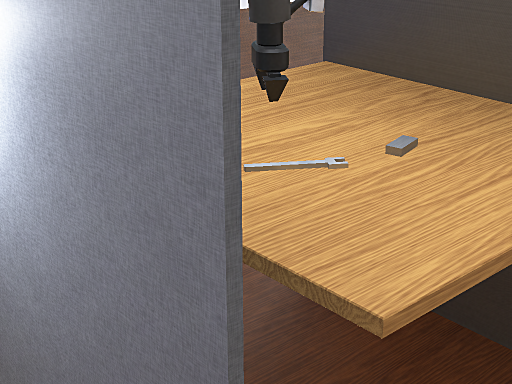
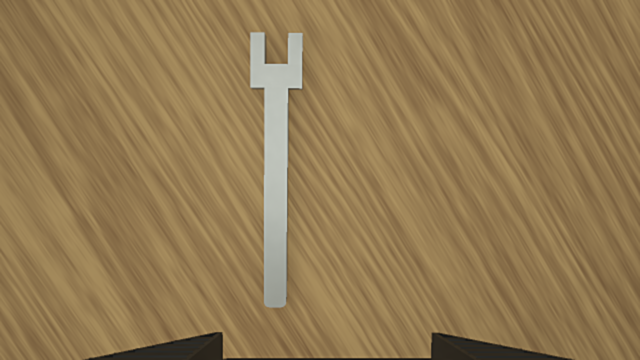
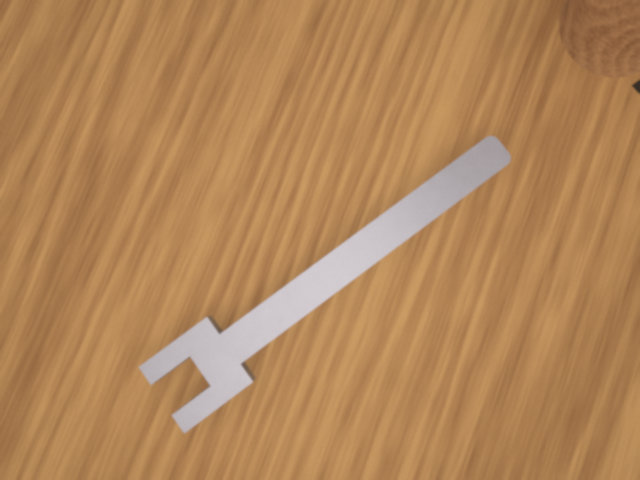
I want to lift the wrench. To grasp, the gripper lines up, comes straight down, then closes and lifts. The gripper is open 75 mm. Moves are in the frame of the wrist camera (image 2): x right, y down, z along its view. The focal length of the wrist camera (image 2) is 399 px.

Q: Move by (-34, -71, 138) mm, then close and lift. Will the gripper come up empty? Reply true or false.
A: false

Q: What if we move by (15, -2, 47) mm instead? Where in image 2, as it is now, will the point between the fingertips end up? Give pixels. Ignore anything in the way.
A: (356, 305)

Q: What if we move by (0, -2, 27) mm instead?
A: (326, 320)

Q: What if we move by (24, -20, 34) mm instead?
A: (379, 274)

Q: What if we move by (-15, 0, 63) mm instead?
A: (296, 299)

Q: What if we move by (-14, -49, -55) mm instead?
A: (270, 238)
